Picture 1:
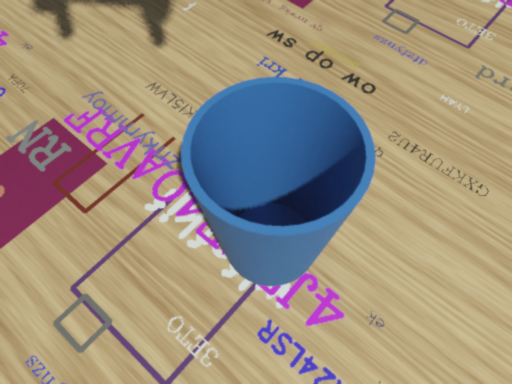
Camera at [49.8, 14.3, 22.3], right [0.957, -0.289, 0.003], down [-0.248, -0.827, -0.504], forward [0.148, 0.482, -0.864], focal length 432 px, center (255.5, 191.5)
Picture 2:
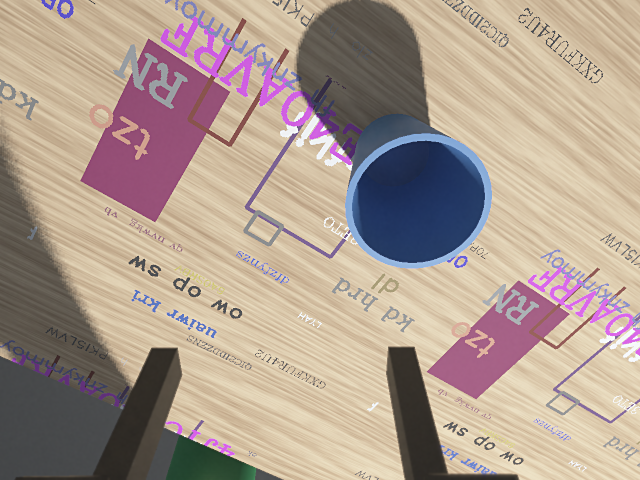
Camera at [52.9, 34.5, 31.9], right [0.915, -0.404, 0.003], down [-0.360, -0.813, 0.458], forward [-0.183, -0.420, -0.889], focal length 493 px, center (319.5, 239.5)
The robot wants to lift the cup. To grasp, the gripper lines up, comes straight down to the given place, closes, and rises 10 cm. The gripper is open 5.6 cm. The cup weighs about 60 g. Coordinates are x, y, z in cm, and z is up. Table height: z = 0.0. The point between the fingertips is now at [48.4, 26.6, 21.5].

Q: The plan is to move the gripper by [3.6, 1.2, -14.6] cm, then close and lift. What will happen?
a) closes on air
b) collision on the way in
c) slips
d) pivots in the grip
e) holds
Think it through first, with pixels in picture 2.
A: Open fingertips: [299, 128] and [409, 128]
Their height above the table: 6.9 cm
Way in: a finger hits the cup at [431, 134].
Answer: b
